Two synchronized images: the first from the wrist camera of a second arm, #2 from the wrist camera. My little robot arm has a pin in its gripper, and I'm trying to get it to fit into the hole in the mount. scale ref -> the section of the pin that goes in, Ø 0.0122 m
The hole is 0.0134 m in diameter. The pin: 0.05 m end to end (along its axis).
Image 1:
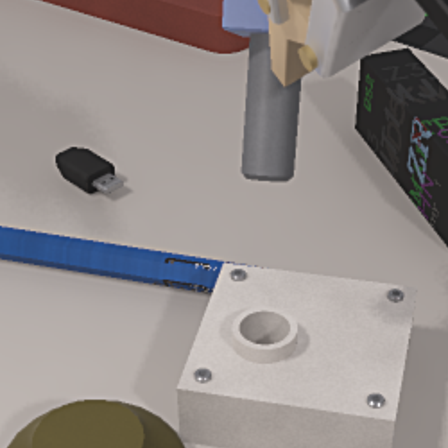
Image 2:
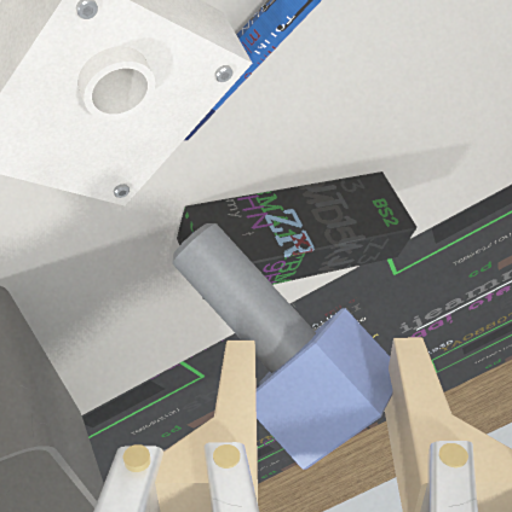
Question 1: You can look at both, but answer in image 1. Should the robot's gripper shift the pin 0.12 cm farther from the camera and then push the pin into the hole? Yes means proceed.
No. That move goes the wrong way. Swing the pin's rear end 3° left and 29° closer to the camera, pivoting on its tip. Move the pin 0.12 cm closer to the camera. Then slide it straight in.
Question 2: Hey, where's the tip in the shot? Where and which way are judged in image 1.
(267, 179)
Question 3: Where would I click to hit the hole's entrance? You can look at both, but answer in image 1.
(264, 327)
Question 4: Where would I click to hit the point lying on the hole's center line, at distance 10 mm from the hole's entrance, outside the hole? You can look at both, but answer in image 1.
(265, 297)
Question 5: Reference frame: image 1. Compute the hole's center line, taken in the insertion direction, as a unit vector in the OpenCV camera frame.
[0.01, 0.68, 0.73]
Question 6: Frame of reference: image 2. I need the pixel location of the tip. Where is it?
(190, 239)
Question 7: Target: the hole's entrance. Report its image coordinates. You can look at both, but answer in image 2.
(120, 91)
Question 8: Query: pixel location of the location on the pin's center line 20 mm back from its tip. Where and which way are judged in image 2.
(256, 312)
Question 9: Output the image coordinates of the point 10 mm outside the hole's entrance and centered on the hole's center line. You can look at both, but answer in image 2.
(133, 122)
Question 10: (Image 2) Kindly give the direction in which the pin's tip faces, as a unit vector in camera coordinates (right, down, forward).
[-0.67, -0.74, 0.05]
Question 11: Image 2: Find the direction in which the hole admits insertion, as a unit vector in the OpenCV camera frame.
[-0.35, -0.83, 0.44]
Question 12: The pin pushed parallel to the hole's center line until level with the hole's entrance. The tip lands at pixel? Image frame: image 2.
(124, 92)
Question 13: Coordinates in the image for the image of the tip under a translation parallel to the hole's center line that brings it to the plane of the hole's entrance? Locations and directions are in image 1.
(264, 324)
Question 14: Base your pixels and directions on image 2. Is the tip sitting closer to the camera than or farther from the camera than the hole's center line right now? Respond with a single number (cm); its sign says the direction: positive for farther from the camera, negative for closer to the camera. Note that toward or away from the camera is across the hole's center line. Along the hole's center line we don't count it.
0.09
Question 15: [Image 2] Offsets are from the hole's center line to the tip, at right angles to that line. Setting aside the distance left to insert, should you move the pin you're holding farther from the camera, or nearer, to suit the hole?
Nearer
